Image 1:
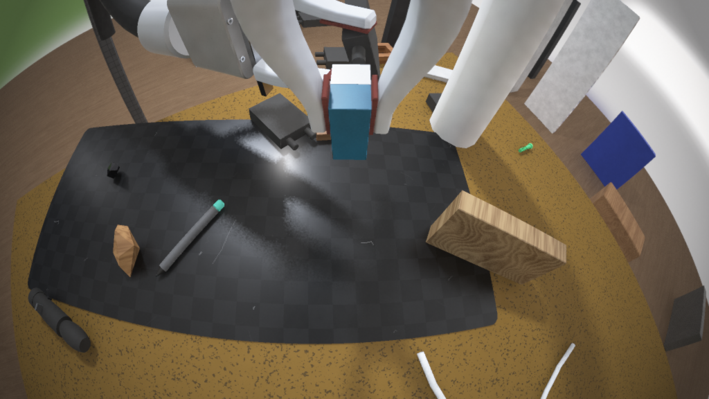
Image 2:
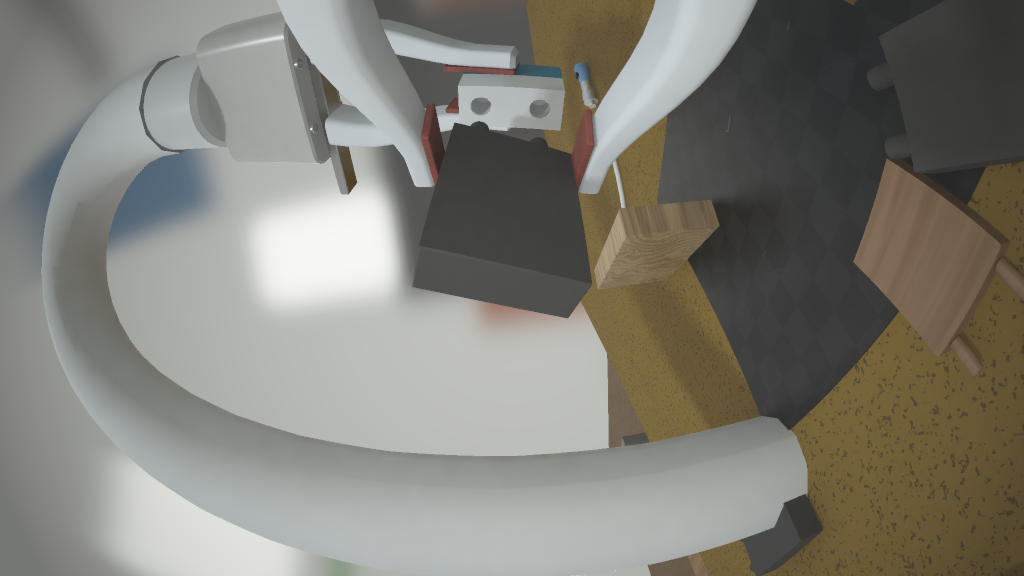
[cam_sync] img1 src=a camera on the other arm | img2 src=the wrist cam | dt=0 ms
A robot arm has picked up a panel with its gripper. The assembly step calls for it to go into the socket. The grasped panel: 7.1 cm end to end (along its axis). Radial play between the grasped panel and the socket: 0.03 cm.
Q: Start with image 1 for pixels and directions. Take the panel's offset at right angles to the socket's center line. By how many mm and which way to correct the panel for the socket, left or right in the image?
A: 6 mm left
